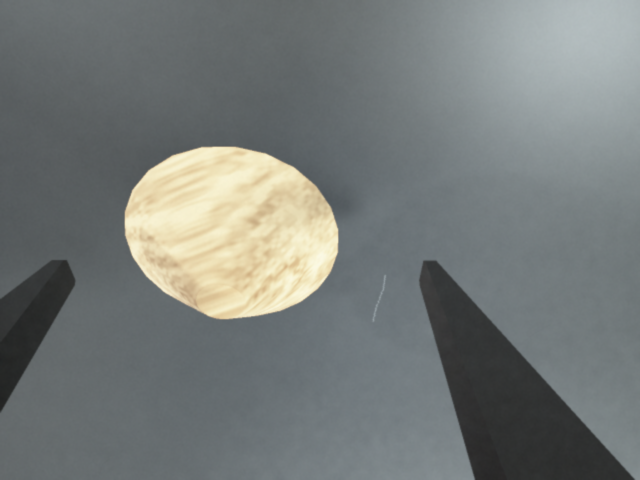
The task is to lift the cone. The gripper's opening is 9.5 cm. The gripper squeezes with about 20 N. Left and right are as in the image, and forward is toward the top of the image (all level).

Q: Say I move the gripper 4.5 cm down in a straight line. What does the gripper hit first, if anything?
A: The table
